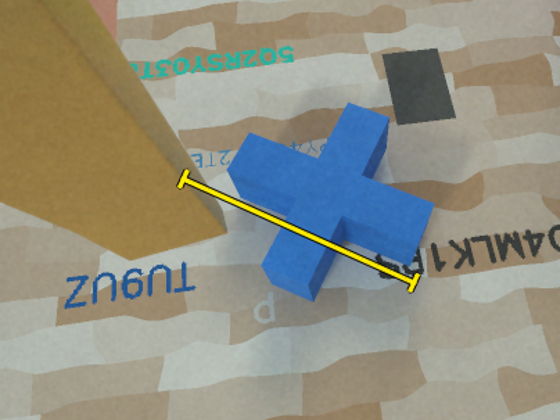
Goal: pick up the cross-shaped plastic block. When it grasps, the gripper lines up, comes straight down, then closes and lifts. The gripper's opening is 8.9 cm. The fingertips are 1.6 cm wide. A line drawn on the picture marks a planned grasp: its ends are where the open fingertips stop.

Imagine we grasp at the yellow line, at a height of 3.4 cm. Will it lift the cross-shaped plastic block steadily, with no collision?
No.
